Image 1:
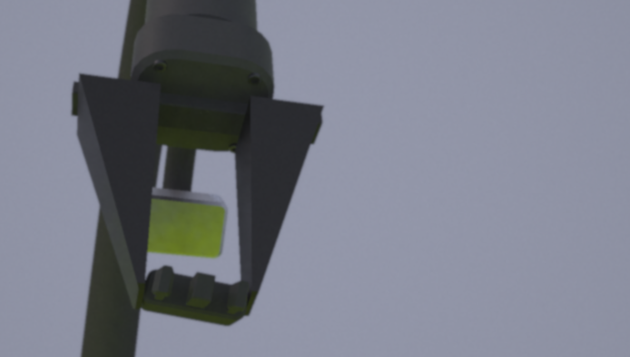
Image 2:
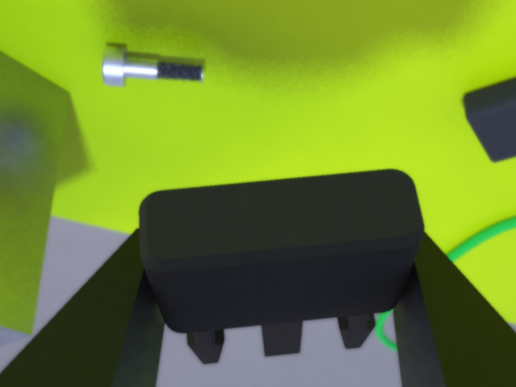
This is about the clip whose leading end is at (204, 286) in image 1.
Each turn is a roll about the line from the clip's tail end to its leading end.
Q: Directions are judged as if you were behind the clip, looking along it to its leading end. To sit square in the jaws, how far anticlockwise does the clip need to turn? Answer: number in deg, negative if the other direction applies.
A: -7
